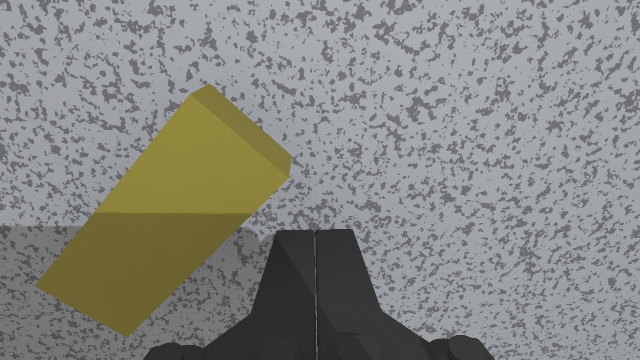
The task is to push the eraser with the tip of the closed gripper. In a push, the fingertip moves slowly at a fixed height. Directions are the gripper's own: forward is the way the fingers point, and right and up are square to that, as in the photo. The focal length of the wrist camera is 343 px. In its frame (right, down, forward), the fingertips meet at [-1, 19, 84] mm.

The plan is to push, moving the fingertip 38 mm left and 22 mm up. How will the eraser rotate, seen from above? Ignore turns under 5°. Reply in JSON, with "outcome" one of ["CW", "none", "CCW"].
{"outcome": "CCW"}
